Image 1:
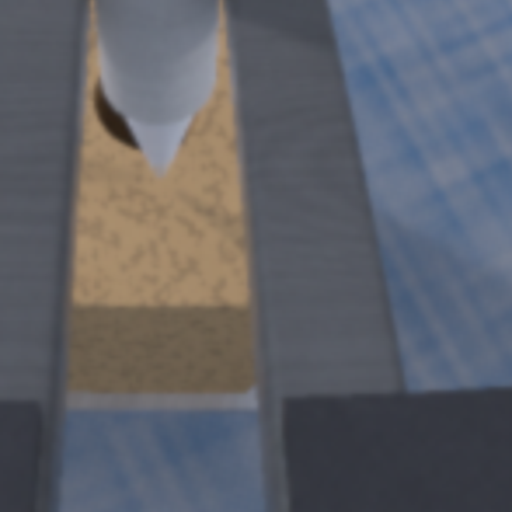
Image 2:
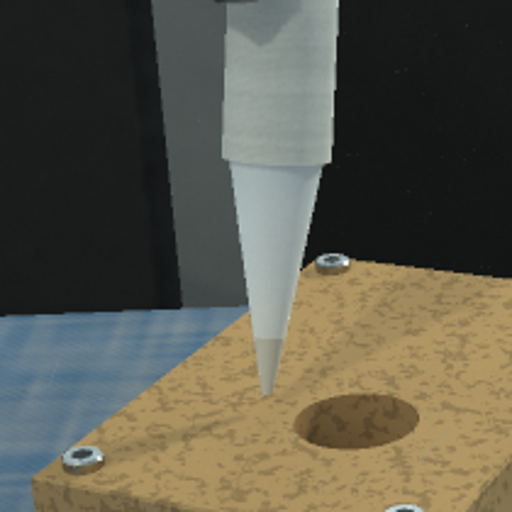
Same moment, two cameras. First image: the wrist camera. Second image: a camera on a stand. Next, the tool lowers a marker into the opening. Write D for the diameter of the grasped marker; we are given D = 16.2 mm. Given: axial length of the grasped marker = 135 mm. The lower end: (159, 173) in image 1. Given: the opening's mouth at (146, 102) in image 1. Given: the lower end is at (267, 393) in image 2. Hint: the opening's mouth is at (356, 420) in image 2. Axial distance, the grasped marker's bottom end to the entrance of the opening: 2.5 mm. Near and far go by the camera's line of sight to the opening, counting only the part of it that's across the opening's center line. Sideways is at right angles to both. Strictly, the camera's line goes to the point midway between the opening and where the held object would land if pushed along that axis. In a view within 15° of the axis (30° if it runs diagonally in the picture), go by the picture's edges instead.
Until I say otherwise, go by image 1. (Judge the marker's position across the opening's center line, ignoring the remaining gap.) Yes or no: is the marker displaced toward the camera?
Yes

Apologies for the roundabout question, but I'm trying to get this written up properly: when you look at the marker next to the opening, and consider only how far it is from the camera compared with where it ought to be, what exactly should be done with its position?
Move it farther from the camera

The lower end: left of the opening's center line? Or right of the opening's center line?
right

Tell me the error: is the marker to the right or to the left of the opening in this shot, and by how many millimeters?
To the right, 7.6 millimeters

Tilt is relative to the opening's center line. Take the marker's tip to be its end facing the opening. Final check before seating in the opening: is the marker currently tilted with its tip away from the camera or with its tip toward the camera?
It is tilted with its tip 6° away from the camera.

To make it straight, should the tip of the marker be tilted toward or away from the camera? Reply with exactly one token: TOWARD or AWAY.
TOWARD

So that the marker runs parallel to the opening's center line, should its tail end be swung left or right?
right
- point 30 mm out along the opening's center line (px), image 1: (189, 15)
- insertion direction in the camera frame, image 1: [-0.17, 0.52, 0.84]
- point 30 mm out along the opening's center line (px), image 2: (342, 231)
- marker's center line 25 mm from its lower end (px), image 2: (273, 229)
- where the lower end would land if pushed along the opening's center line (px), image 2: (268, 409)
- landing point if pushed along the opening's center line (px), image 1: (156, 179)

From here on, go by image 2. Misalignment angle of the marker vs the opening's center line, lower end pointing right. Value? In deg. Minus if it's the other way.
-7
